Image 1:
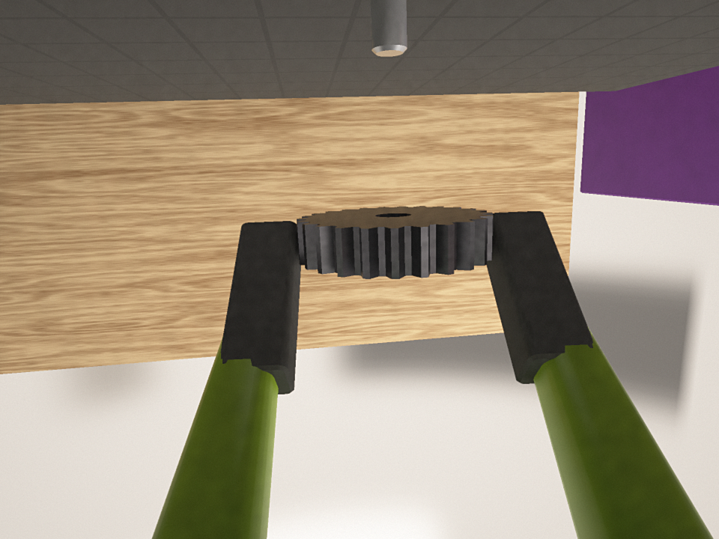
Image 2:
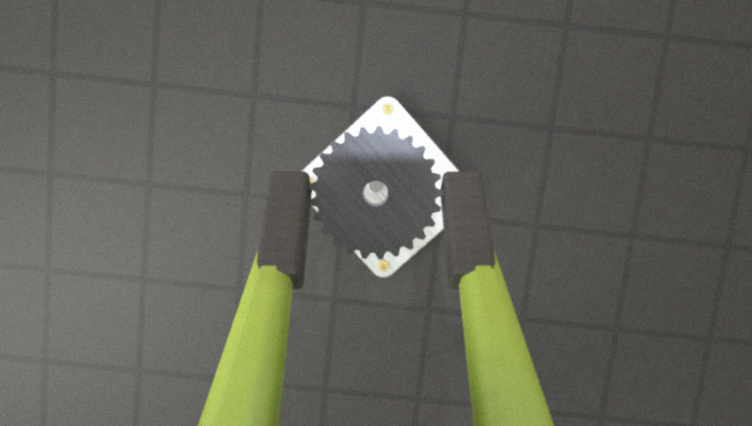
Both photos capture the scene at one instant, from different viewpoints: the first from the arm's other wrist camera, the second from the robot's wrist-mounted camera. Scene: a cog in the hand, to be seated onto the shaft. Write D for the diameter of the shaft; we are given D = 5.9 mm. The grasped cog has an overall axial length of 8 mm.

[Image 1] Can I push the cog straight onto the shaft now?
Yes. It's lined up and straight, so push it straight on.

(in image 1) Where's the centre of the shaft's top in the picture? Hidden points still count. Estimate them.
[389, 53]

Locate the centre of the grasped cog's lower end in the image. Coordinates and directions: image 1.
[393, 215]

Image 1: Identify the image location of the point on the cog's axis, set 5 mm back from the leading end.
[393, 242]

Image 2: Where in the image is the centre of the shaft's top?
[375, 185]

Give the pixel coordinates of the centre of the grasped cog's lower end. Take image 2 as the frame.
[375, 191]

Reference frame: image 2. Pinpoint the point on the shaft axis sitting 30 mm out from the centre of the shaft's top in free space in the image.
[375, 192]

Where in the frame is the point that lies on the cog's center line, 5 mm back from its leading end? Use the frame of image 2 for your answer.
[375, 192]

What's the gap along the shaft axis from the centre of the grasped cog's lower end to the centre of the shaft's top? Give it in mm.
27.0 mm

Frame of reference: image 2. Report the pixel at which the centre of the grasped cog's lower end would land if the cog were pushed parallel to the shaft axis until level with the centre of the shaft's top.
[375, 185]

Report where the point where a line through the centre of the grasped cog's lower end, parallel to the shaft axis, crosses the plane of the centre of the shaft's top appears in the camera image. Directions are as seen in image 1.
[389, 53]
